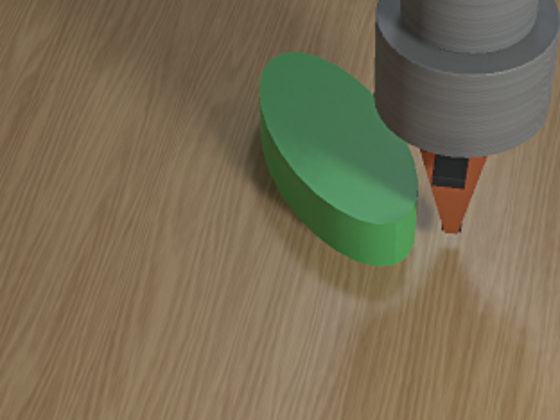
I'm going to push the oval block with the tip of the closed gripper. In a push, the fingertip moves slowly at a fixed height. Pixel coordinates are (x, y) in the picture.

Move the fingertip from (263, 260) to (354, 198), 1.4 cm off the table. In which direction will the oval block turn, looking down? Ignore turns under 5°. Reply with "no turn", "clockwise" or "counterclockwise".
counterclockwise

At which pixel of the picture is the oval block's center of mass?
(336, 155)

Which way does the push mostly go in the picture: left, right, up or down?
right
